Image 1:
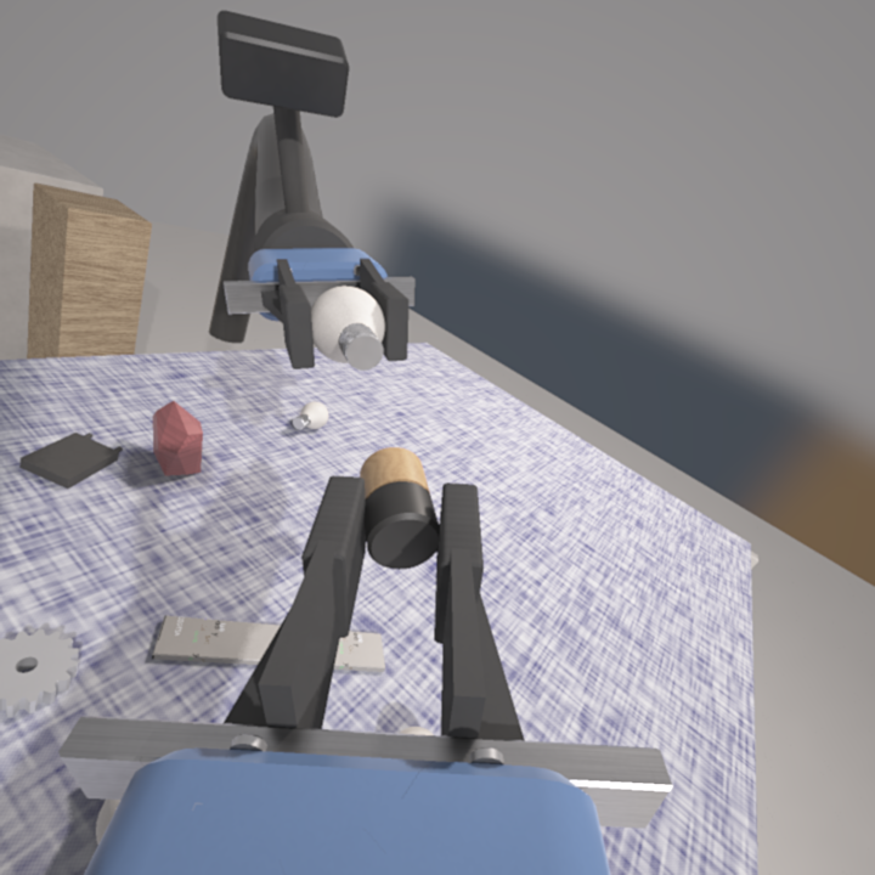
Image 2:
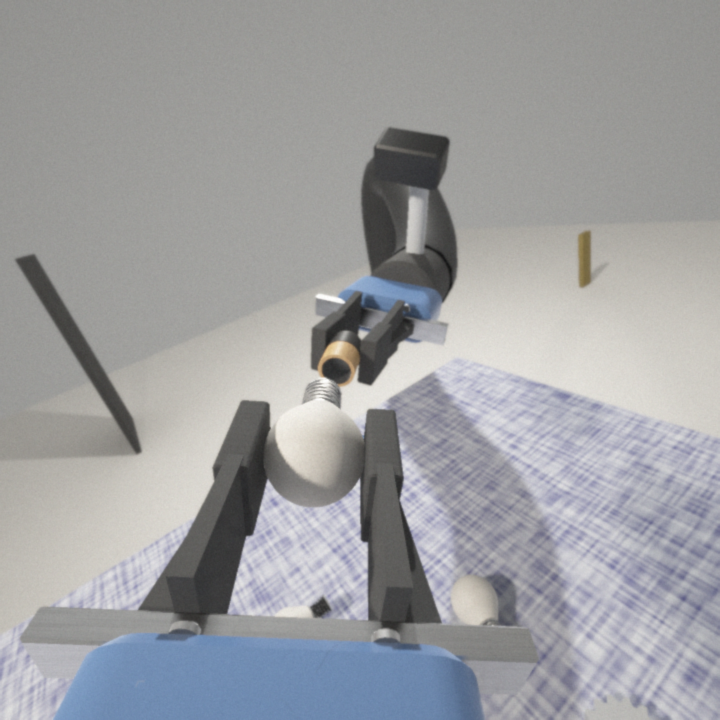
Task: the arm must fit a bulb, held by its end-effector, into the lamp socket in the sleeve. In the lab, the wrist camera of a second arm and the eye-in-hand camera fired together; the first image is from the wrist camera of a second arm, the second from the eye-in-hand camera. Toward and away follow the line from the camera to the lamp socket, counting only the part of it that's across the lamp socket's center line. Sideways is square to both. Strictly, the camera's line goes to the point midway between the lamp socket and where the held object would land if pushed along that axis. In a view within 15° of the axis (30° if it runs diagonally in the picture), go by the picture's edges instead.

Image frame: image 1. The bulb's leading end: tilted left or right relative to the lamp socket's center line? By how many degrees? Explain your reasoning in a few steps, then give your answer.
Leading end at [365, 353]
30 mm back along its center line: [347, 326]
If it were straight, that would be at [360, 324]
The difference has a component of 12.5 px left
At about 2.52 px/mm, that's 12.5 / 2.52 = 5.0 mm
Its back end leans asin(5.0 / 30) = 10° that way, so its leading end points right
=> Right, 10°

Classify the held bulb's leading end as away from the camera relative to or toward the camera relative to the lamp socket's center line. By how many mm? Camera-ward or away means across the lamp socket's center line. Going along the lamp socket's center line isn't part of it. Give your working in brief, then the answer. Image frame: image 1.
Image 1: leading end at [365, 353], lamp socket at [391, 473]
Image 2: leading end at [323, 393], lamp socket at [336, 371]
Let g be the gap along the axis, d the offset away from image 1's camera, and s the offset to the right in image 1
s ≈ -1.3 mm
In image 1 it looks 43.2 mm out along the axis: 0.59 g - 0.8 d - 0.01 s = 43.2
In image 2 it looks 9.3 mm out along the axis: 0.53 g + 0.84 d + 0.12 s = 9.3
Solving: g = 47.7 mm, d = -18.8 mm
=> Toward, 18.8 mm

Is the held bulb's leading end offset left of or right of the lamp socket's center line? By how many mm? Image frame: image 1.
Left, 1.3 mm
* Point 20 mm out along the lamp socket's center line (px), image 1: [384, 437]
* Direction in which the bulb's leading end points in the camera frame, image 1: [0.35, 0.49, -0.80]
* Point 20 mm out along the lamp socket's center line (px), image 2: [326, 392]
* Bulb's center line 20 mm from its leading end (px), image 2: [318, 428]
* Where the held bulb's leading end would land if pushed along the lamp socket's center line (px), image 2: [347, 339]
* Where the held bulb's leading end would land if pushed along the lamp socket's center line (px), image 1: [376, 420]
